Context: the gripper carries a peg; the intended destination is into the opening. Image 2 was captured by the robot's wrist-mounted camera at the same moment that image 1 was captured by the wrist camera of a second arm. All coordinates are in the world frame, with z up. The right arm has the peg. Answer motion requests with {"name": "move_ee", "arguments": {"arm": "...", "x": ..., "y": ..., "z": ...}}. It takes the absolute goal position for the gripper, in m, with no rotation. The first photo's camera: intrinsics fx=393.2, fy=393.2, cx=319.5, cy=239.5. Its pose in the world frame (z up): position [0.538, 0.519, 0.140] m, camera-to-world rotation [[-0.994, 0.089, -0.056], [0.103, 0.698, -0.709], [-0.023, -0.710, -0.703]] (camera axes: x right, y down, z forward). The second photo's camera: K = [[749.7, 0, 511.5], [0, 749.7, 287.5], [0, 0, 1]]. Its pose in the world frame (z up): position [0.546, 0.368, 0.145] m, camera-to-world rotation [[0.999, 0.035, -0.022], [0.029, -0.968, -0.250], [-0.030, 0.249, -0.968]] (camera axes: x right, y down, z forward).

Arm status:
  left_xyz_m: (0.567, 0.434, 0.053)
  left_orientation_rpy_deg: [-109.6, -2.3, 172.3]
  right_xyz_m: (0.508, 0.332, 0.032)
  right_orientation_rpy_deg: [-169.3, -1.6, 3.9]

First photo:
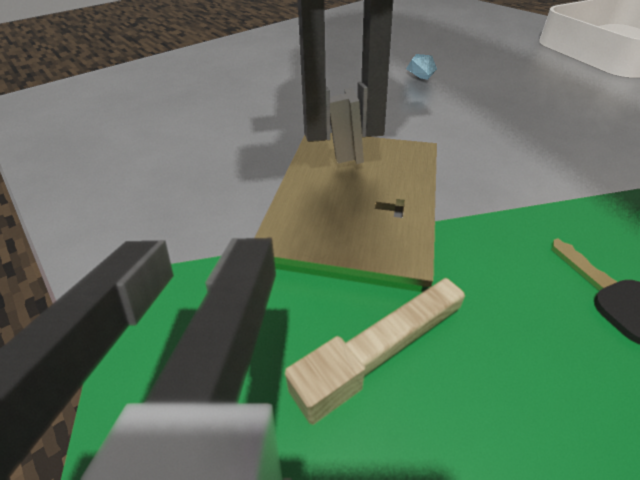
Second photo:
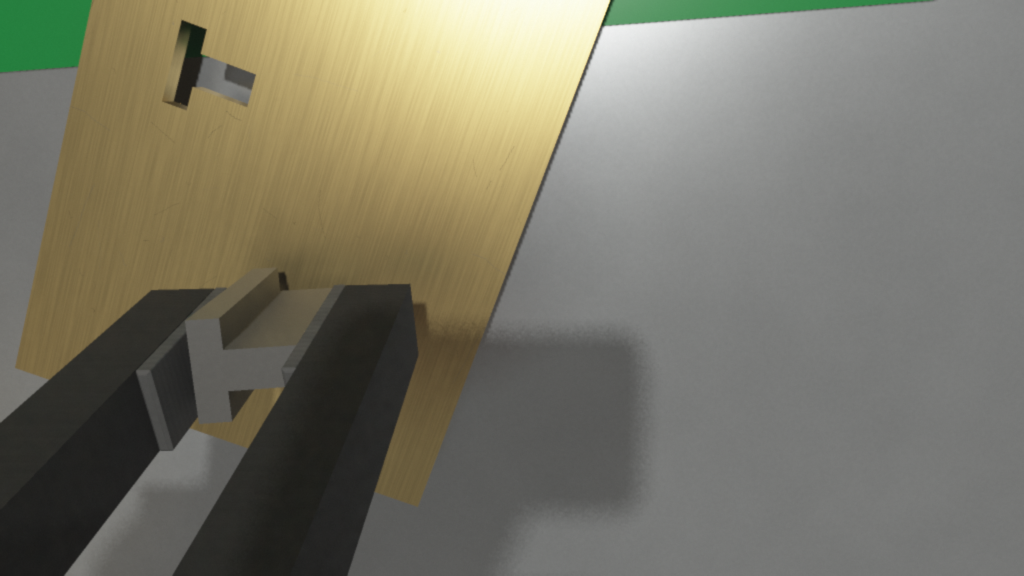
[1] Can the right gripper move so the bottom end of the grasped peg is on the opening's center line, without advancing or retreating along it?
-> {"name": "move_ee", "arguments": {"arm": "right", "x": 0.493, "y": 0.372, "z": 0.032}}

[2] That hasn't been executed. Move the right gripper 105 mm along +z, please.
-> {"name": "move_ee", "arguments": {"arm": "right", "x": 0.508, "y": 0.332, "z": 0.137}}
